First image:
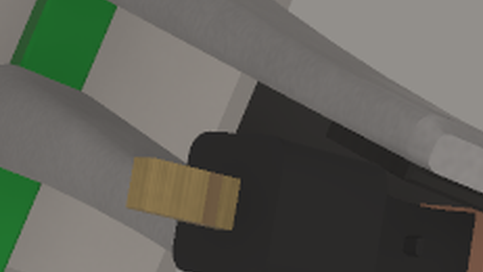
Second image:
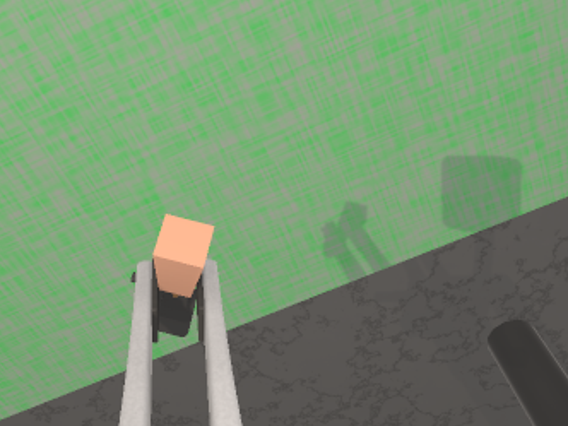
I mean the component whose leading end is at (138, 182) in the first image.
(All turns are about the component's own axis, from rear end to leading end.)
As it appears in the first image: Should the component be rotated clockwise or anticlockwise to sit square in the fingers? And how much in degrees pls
16° clockwise
